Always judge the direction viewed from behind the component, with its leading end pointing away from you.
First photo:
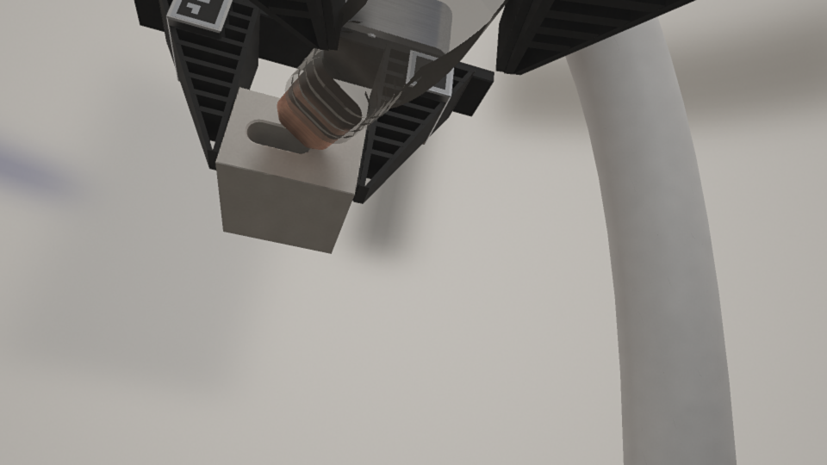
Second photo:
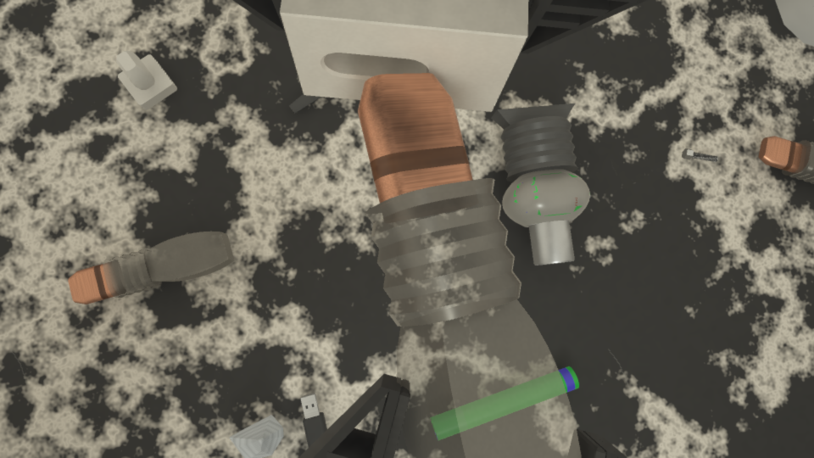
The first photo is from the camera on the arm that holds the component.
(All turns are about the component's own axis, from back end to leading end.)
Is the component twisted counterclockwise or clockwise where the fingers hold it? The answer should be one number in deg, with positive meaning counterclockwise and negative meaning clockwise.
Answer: -28.6
